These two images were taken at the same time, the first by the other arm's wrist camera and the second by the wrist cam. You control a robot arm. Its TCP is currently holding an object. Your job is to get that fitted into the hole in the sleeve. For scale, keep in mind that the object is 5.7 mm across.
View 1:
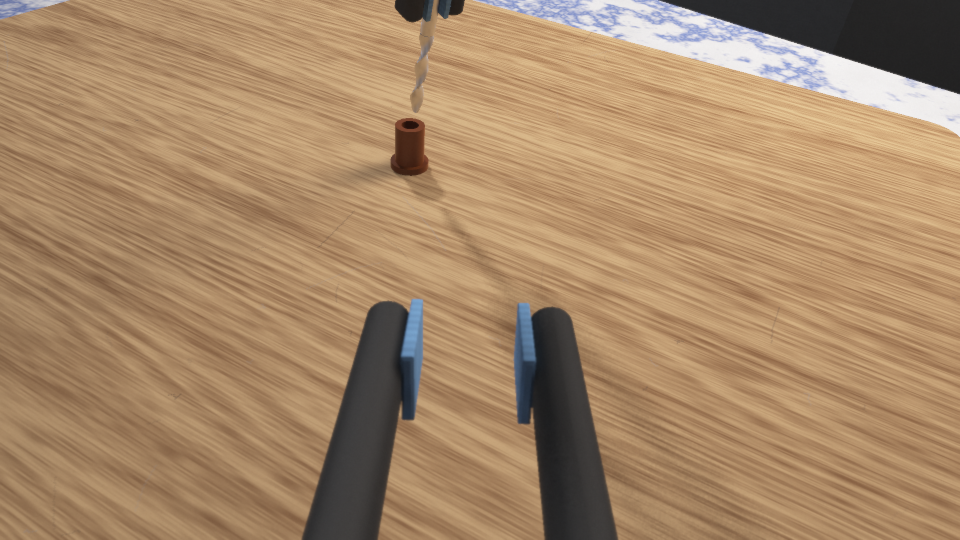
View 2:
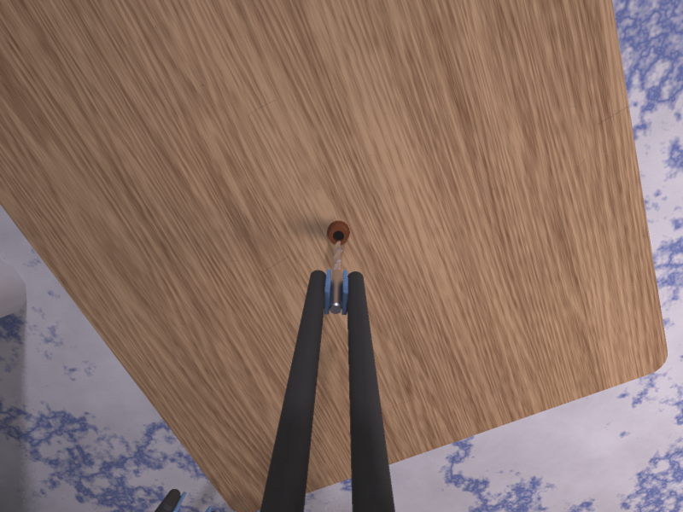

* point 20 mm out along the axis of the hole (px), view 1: (410, 81)
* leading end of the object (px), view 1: (414, 108)
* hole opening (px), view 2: (338, 236)
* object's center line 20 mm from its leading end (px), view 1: (421, 68)
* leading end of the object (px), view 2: (338, 244)
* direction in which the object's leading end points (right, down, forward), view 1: [-0.20, 0.63, 0.75]

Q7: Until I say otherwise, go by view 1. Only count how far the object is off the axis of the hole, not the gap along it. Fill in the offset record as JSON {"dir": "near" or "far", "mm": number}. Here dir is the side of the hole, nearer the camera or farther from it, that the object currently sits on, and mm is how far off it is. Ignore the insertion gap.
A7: {"dir": "near", "mm": 3.2}

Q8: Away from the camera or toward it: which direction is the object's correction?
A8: Away from the camera.
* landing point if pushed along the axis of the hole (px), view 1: (414, 128)
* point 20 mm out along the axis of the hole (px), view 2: (338, 242)

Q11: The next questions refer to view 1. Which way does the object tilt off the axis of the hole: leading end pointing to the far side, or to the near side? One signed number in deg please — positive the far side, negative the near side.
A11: 11

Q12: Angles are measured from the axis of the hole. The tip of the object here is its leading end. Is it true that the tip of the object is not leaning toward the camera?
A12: Yes
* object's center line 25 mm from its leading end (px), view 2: (337, 263)

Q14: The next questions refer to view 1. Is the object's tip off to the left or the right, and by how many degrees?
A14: The left, 7°

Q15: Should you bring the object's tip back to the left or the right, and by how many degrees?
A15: The right, 7°
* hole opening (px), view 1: (410, 125)
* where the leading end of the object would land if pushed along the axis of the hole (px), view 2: (338, 241)
